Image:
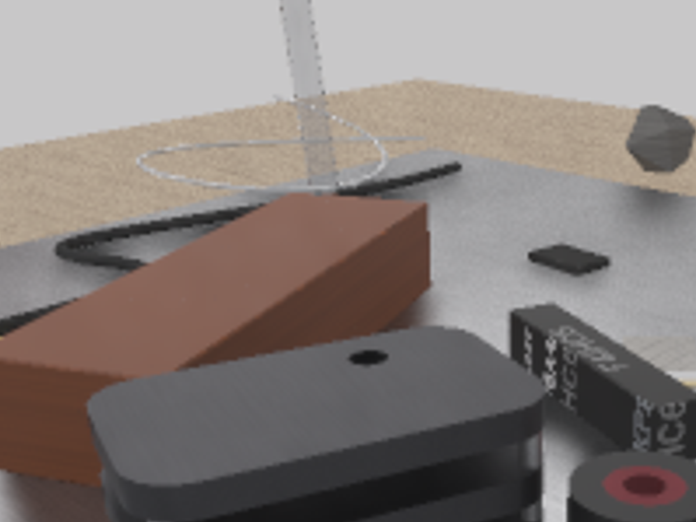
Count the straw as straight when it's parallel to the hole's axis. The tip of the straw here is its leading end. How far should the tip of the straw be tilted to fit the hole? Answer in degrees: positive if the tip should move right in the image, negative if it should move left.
-5°

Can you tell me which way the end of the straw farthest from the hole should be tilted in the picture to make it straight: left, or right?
Right

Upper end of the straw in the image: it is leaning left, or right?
left

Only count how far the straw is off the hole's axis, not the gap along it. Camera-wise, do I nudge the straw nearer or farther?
nearer

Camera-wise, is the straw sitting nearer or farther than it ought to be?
farther

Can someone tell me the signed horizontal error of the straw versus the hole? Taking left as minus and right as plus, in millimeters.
-7.1 mm
